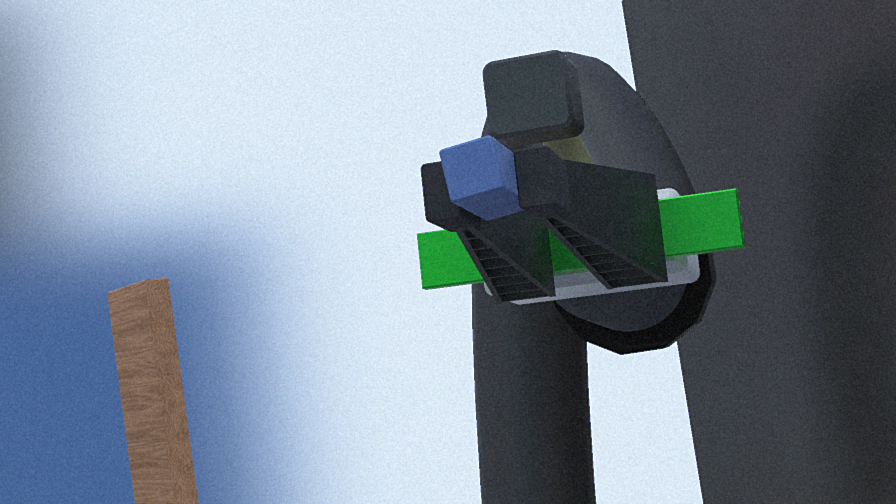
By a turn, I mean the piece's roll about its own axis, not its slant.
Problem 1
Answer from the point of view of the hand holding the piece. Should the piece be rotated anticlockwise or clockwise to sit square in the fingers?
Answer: anticlockwise
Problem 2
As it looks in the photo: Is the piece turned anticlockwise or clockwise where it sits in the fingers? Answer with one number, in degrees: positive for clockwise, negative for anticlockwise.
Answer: -8
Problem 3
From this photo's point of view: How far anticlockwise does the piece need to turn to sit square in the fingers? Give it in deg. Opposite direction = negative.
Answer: -8
